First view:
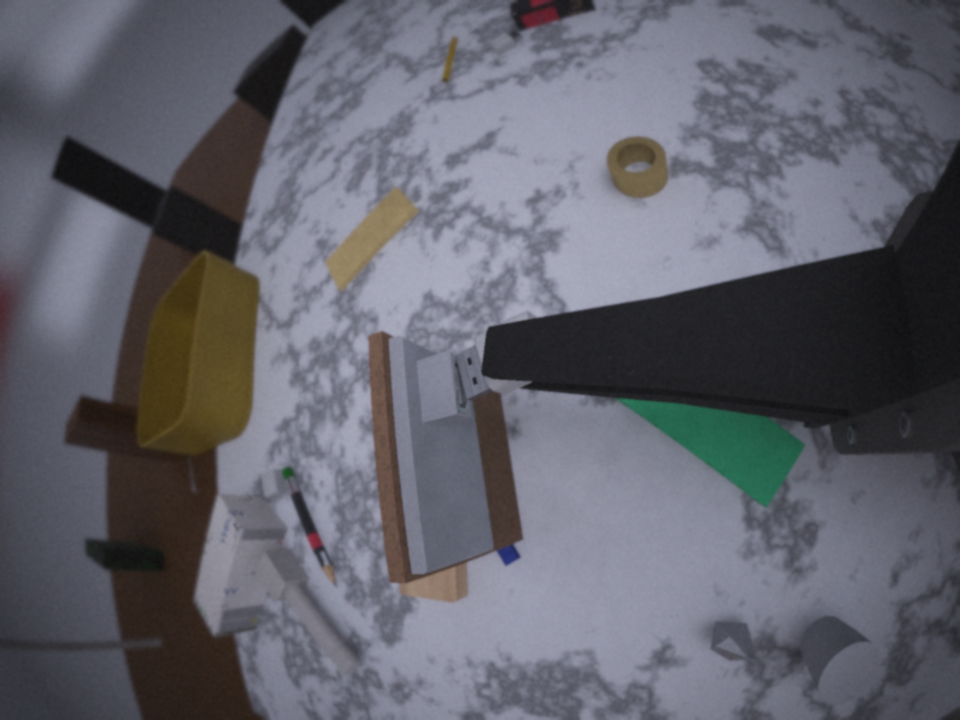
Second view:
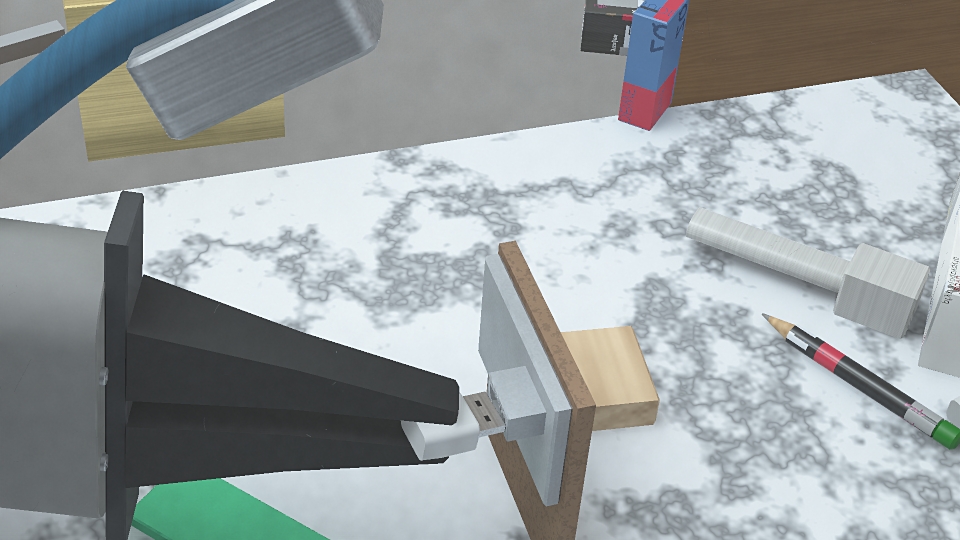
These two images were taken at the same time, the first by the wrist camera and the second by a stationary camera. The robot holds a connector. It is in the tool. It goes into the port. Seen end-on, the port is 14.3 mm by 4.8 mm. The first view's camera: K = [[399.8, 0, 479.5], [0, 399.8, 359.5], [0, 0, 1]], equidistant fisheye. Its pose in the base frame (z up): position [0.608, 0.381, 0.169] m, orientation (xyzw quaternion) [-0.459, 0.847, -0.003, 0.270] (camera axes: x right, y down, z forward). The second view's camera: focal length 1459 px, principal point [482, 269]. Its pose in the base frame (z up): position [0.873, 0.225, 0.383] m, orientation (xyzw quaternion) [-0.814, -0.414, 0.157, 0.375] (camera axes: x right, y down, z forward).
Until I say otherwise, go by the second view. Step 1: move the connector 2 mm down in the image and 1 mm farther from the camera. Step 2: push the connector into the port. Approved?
Not yet. That move goes the wrong way. Swing the connector's tail end 10° farther from the camera, pivoting on its tip. Shift the connector 2 mm up in the image and 1 mm farther from the camera. Then push it straight in.
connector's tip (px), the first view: [464, 378]
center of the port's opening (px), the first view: [461, 384]
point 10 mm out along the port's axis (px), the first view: [491, 375]
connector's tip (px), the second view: [494, 413]
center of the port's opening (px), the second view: [497, 407]
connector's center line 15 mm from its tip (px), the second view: [447, 423]
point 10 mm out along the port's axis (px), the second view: [464, 413]
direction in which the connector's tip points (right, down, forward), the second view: [0.89, -0.16, 0.42]
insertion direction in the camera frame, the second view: [0.95, -0.16, 0.26]
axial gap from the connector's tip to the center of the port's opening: 1 mm
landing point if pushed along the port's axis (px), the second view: [498, 412]
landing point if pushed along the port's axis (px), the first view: [461, 379]
